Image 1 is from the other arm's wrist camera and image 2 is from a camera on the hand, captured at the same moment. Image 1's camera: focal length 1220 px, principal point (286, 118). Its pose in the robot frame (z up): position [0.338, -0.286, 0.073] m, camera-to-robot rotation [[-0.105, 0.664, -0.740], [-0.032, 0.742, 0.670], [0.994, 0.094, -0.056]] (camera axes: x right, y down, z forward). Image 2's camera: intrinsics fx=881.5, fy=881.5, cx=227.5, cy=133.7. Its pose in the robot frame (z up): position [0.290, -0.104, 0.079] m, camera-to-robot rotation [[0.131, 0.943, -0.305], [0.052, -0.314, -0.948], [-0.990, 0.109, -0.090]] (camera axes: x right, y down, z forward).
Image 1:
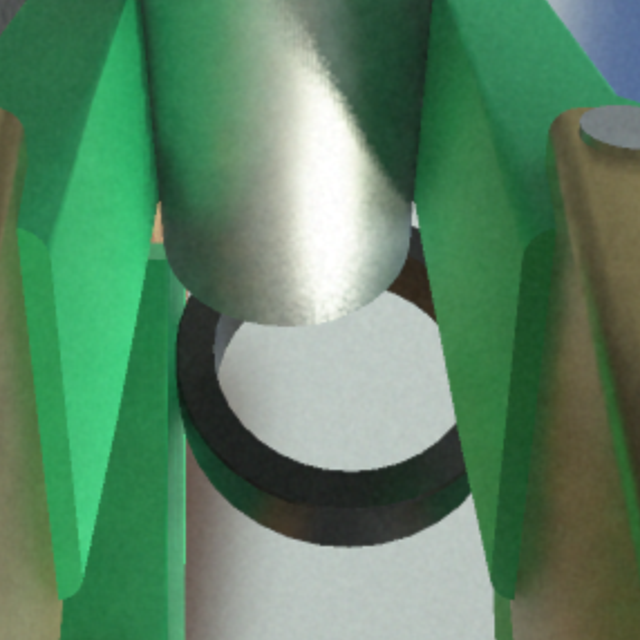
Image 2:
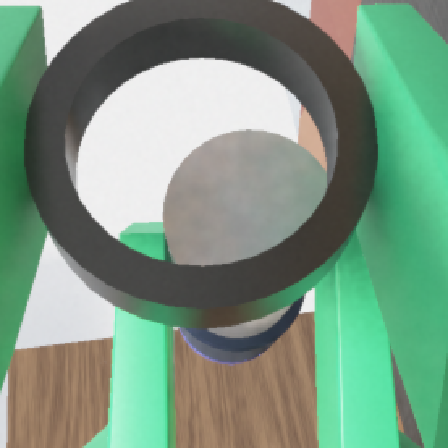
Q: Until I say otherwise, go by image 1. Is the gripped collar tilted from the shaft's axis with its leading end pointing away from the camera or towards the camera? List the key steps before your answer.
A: Leading end at (345, 346)
10 mm back along its center line: (341, 396)
If it were straight, that would be at (342, 409)
The difference has a component of 11.5 px away from the camera
At about 8.06 px/mm, that's 11.5 / 8.06 = 1.4 mm
Its tail end leans asin(1.4 / 10) = 8° that way, so its leading end points towards the camera
Final answer: Towards
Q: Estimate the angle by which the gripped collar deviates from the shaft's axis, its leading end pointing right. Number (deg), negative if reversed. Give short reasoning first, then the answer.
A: Leading end at (345, 346)
10 mm back along its center line: (341, 396)
If it were straight, that would be at (342, 409)
The difference has a component of 1.3 px left
At about 9.75 px/mm, that's 1.3 / 9.75 = 0.1 mm
Its tail end leans asin(0.1 / 10) = 1° that way, so its leading end points right
Final answer: 1
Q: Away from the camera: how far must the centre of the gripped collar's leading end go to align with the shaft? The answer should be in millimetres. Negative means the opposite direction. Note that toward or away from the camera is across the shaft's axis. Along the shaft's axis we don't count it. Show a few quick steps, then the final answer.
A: Leading end at (345, 346), shaft at (286, 230)
Gap along the axis ≈ 17.5 mm
Pushed straight on, it lands at (351, 219)
Its miss has a component of 12.9 px away from the camera
Scale that way ≈ 8.24 px/mm
Offset = 12.9 / 8.24 = 1.6 mm
Final answer: -1.6
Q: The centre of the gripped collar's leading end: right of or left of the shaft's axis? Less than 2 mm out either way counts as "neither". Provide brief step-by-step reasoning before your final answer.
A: Leading end at (345, 346), shaft at (286, 230)
Gap along the axis ≈ 17.5 mm
Pushed straight on, it lands at (351, 219)
Its miss has a component of 65.2 px right
Scale that way ≈ 11.48 px/mm
Offset = 65.2 / 11.48 = 5.7 mm
Final answer: Right
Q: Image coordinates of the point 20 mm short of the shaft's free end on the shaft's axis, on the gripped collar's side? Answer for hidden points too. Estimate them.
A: (286, 374)
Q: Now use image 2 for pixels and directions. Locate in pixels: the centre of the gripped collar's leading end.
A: (202, 167)
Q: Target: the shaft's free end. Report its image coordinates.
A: (251, 214)
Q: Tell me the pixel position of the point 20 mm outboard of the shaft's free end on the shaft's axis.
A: (260, 172)
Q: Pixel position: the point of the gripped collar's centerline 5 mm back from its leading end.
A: (202, 147)
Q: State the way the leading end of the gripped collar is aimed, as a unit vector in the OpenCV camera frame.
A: [-0.02, 0.42, 0.91]
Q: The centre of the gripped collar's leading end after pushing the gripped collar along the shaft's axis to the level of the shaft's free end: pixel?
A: (203, 204)
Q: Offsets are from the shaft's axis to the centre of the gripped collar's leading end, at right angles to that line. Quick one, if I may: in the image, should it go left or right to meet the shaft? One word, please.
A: right
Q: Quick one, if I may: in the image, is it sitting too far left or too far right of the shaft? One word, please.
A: left
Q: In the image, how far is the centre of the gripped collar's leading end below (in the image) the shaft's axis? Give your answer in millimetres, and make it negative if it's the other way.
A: -1.2
